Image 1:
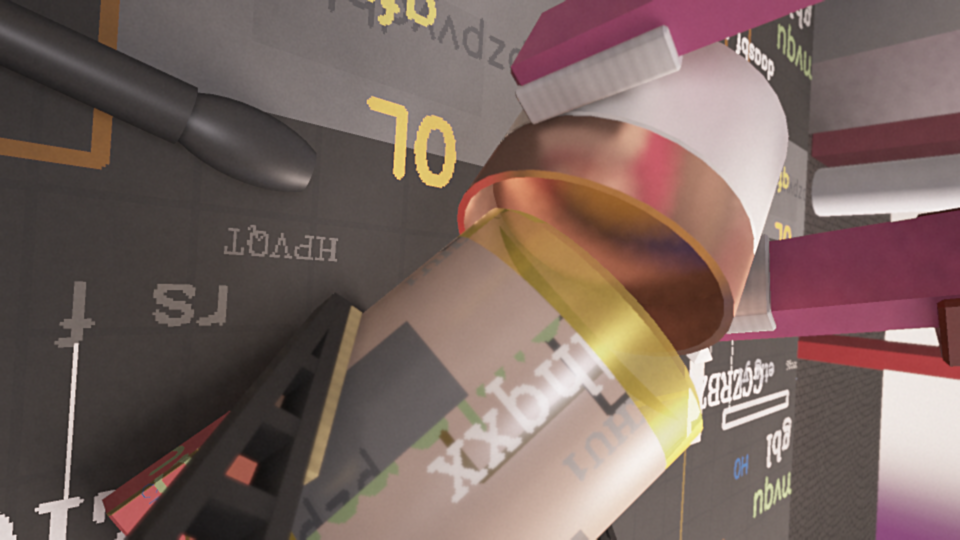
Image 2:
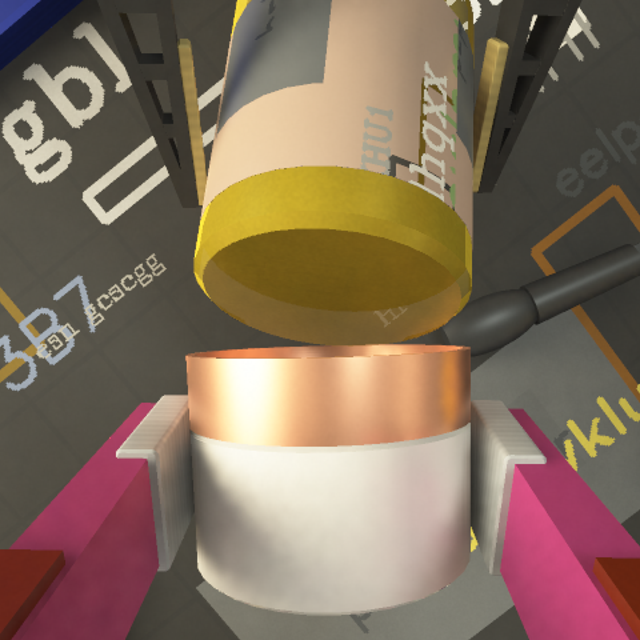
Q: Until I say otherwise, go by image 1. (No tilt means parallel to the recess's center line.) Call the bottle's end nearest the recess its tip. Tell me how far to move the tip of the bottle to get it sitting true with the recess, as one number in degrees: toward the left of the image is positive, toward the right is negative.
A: 21°
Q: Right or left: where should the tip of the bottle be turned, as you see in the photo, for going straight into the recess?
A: left
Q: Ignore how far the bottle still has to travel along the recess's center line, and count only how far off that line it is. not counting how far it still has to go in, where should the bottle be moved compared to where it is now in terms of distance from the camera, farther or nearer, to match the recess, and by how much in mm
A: farther, 5 mm
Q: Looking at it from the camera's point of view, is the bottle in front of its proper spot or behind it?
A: front
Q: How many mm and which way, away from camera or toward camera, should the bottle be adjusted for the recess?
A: 5 mm away from the camera.
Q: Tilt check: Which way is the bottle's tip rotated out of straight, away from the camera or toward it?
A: The tip is rotated 11° toward the camera.
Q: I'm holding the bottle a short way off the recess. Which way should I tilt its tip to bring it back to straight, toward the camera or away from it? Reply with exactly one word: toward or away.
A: away
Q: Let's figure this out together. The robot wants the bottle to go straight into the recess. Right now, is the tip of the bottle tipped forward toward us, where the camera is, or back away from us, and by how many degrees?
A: Forward toward us, 11 degrees.
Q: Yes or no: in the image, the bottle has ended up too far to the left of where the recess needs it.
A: No
